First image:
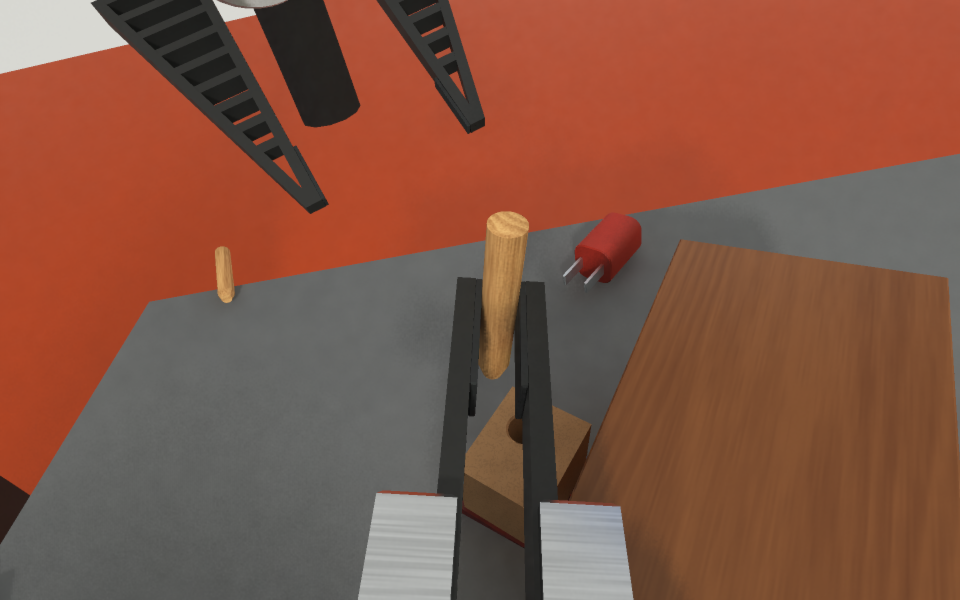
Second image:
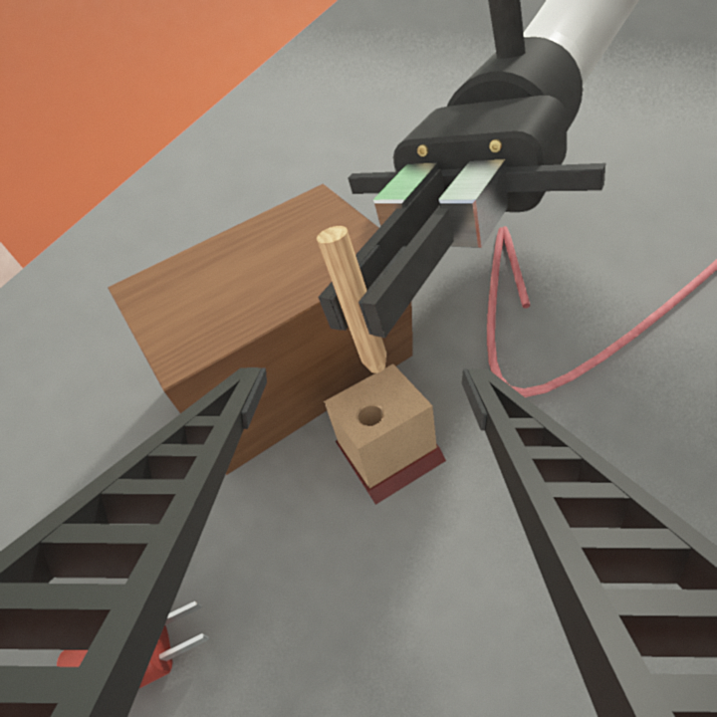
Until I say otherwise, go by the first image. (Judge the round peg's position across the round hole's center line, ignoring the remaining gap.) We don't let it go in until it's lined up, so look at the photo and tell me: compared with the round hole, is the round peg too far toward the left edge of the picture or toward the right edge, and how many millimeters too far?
Toward the left edge, 9.4 mm
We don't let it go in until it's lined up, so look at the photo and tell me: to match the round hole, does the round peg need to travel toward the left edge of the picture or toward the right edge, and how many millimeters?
Toward the right edge, 9.4 mm
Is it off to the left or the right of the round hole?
left
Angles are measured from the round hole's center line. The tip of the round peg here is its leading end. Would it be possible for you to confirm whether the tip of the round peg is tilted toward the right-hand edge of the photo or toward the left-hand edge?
It is tilted toward the left-hand edge.
